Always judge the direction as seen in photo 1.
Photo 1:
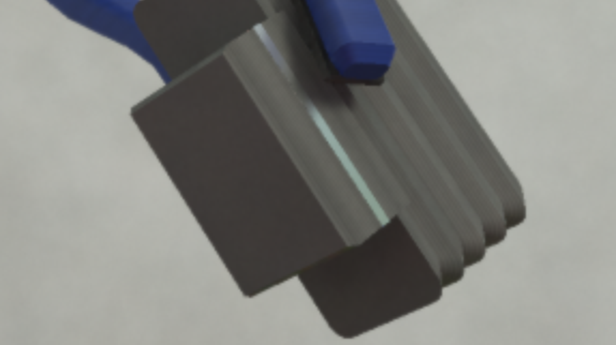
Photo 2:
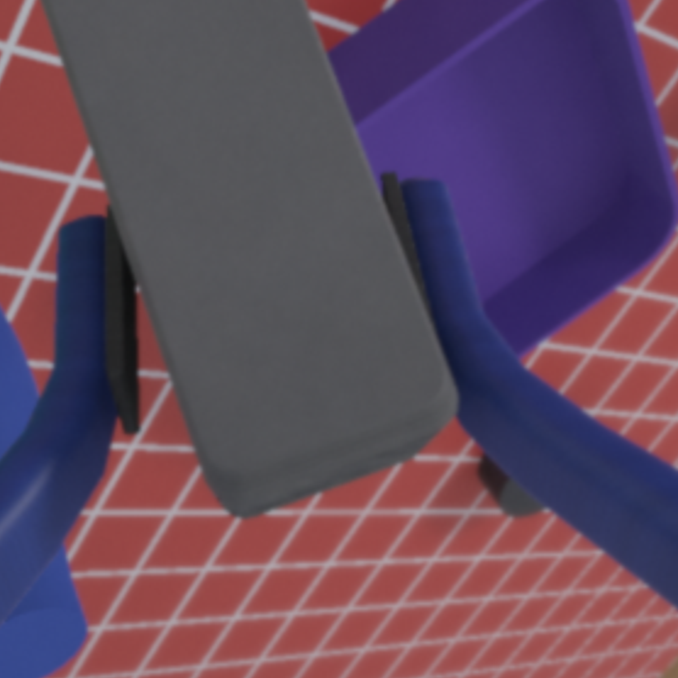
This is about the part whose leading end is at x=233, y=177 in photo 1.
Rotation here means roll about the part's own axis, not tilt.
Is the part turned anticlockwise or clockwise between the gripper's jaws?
Clockwise
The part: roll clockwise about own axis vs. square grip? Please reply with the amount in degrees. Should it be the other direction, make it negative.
12
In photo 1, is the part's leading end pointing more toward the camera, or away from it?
Toward
